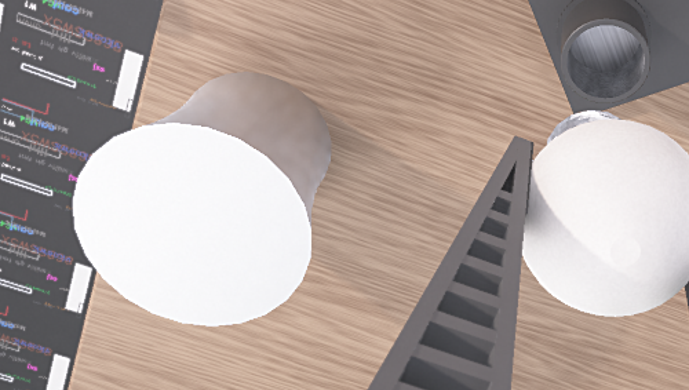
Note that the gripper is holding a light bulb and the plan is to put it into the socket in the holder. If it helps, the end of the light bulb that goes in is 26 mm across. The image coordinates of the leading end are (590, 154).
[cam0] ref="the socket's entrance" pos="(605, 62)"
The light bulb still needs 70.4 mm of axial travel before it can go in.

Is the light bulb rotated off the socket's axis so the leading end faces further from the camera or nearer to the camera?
further
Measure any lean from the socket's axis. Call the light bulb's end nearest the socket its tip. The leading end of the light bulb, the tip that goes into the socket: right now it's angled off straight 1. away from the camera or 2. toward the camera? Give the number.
1
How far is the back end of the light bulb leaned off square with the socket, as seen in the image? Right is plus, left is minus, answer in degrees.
5°
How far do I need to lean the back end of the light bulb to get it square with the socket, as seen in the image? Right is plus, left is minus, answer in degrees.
-5°
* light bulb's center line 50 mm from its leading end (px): (611, 211)
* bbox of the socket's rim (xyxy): [566, 25, 644, 98]
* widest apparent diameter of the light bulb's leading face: 85 px
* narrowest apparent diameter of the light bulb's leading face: 81 px
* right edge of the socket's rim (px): (644, 59)
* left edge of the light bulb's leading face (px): (548, 157)
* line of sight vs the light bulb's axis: 16°
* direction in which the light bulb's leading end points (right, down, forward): [-0.07, -0.23, 0.97]
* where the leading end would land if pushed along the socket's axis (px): (587, 62)
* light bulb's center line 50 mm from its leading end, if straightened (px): (594, 253)
